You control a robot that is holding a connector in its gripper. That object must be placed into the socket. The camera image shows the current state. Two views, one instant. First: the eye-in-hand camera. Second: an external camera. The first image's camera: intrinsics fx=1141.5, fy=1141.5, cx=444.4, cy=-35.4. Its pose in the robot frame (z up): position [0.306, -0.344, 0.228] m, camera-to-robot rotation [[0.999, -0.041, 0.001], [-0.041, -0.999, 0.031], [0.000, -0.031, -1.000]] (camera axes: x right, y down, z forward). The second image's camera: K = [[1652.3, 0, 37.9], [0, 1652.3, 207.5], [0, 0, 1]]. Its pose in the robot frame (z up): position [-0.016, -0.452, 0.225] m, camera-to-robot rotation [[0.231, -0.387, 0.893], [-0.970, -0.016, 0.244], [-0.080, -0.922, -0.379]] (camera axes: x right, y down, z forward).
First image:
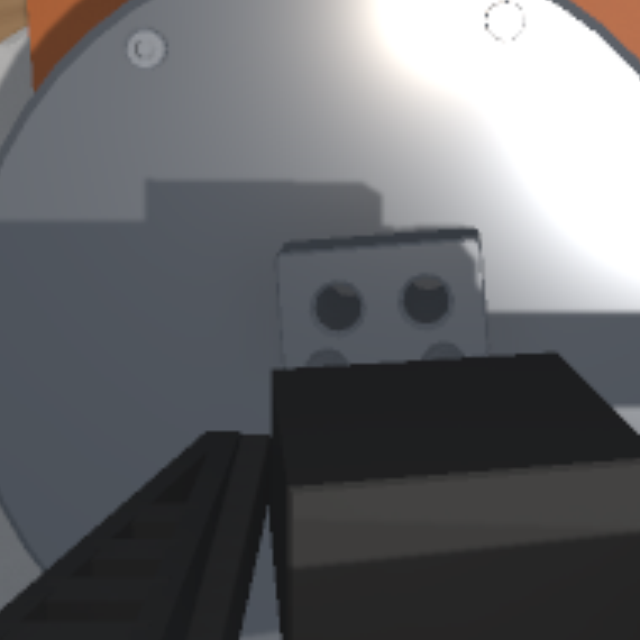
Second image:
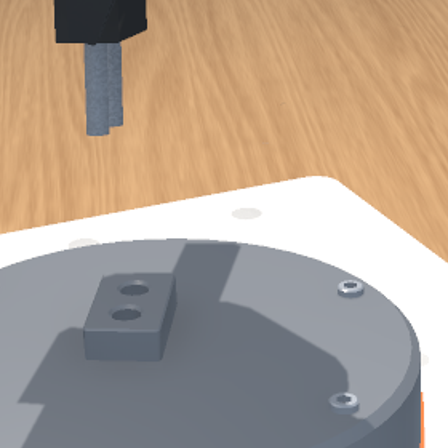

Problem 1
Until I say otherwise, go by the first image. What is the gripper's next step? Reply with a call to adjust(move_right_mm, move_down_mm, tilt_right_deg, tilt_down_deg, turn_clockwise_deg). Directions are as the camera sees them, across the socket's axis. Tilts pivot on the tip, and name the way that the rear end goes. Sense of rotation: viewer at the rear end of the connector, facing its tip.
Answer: adjust(-2.4, 3.6, -11, 1, -4)
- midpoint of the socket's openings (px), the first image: [381, 305]
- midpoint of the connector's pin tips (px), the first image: [385, 368]
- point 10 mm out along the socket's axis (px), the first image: [377, 326]
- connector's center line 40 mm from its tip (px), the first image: [469, 546]
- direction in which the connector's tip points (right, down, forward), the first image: [-0.19, 0.04, 0.98]
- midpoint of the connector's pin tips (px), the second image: [105, 129]
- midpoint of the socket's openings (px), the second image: [130, 299]
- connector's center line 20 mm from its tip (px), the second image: [102, 32]
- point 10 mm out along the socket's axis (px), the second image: [127, 257]
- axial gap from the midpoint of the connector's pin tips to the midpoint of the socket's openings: 37.7 mm
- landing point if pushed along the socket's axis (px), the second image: [116, 294]
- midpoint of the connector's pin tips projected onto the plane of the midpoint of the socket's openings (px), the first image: [399, 278]
